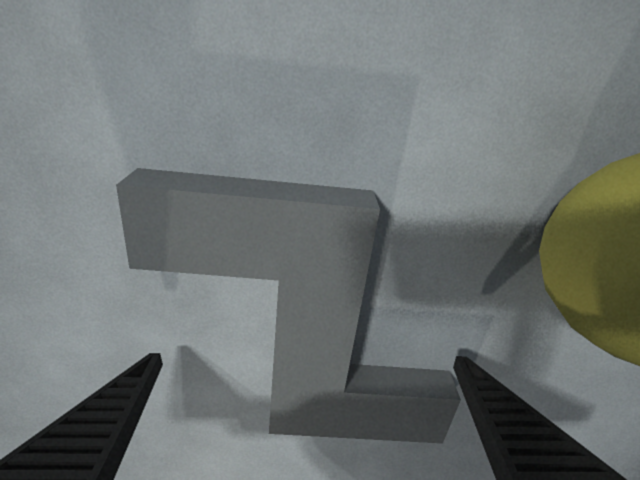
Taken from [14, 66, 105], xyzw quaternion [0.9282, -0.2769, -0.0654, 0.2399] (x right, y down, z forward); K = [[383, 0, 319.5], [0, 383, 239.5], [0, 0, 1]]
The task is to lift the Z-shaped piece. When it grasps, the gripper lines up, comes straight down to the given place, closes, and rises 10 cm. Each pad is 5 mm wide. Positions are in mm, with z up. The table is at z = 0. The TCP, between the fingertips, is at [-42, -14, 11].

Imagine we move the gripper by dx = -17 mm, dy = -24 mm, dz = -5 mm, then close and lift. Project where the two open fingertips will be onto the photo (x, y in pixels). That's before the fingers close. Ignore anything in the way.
[179, 405] and [434, 407]

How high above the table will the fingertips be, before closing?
6 mm

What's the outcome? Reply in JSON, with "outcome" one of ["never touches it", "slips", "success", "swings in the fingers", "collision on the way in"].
{"outcome": "collision on the way in"}

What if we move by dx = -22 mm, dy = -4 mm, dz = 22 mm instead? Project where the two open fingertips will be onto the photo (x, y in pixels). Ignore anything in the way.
[92, 449] and [416, 450]

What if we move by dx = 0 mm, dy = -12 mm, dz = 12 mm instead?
[175, 411] and [481, 413]

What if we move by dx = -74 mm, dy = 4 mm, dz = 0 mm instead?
[11, 431] and [271, 433]

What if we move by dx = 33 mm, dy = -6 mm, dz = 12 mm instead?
[243, 355] and [576, 358]
